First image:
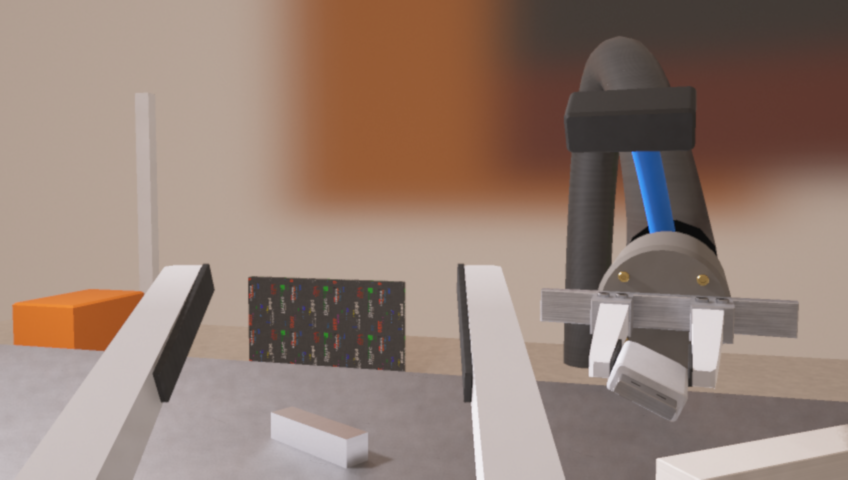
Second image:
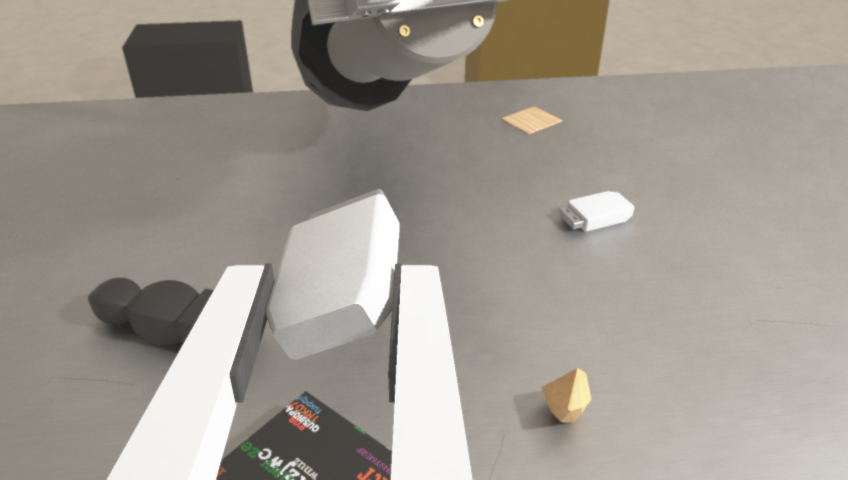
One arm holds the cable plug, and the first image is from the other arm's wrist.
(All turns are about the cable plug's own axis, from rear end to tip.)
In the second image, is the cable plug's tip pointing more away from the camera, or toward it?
away
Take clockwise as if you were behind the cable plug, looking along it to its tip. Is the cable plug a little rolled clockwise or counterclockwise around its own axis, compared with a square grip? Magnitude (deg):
counterclockwise, 23 degrees
